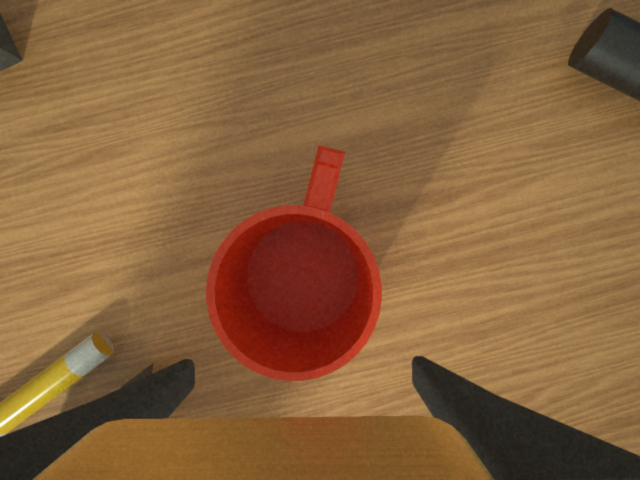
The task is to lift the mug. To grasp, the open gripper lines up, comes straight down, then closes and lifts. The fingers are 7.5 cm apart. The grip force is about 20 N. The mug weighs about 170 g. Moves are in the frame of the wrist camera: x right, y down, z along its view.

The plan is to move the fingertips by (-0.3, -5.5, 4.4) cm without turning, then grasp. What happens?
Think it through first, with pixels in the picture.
Open fingertips: (217, 221) and (383, 218)
Their height above the table: 5.4 cm
Way in: clear.
The fingers overlap it by 2.2 cm from their tips.
Width at the pads: 4.1 cm
Once gripped, the pads press on it head-on.
Weight: about 170 g
Center of mass: (302, 269), 2.5 cm horizontally from the middle of where it's gripped
The pads can hold that.
Answer: It's held firmly, and lifts cleanly.

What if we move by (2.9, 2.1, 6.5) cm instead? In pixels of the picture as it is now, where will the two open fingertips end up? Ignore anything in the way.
(290, 374) and (440, 372)

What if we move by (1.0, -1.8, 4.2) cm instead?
(244, 302) and (412, 300)

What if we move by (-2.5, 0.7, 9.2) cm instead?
(199, 334) and (331, 333)

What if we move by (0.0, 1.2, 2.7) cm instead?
(214, 381) and (397, 379)
